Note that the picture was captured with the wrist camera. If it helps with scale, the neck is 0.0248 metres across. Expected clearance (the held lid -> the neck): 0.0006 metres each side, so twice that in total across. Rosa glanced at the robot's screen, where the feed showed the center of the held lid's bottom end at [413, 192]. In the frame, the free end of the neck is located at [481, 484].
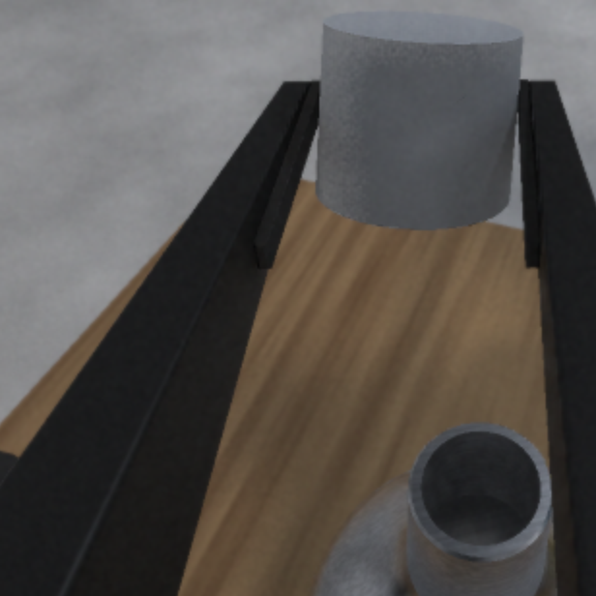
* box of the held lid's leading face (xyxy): [315, 162, 509, 230]
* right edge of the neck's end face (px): [551, 486]
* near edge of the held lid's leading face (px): [407, 230]
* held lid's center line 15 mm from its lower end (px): [419, 101]
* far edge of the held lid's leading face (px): [418, 162]
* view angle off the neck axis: 33.3 degrees
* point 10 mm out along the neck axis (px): [484, 446]
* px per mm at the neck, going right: 5.9
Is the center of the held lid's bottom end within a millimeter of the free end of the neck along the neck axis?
no
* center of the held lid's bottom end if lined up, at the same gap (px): [497, 271]
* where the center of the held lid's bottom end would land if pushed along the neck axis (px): [411, 398]
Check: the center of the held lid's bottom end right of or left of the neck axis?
left
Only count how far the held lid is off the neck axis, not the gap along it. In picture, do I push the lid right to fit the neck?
Yes
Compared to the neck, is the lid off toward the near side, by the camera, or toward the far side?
Toward the far side, 16.6 mm.
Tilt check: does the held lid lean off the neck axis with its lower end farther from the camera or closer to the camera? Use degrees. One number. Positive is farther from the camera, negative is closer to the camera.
-19.4
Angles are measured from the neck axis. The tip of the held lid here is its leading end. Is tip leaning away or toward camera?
toward
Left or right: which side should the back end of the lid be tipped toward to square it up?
Left
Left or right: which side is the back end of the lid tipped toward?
Right
